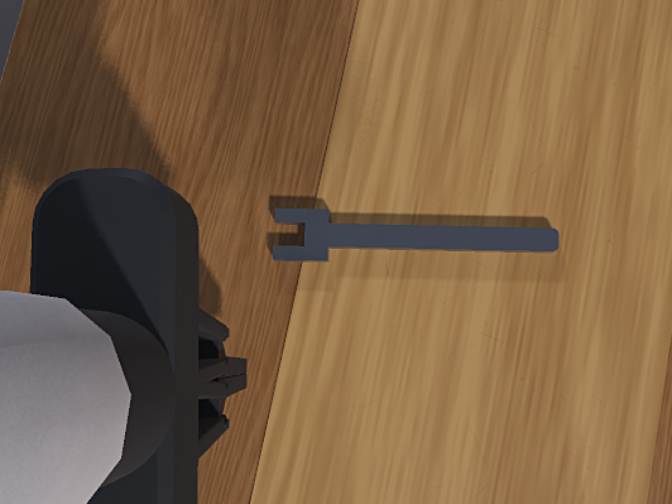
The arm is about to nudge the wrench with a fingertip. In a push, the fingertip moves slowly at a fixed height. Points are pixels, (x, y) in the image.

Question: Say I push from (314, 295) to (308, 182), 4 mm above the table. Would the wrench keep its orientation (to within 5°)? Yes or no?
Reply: No

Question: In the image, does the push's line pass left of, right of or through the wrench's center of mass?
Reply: Left of it
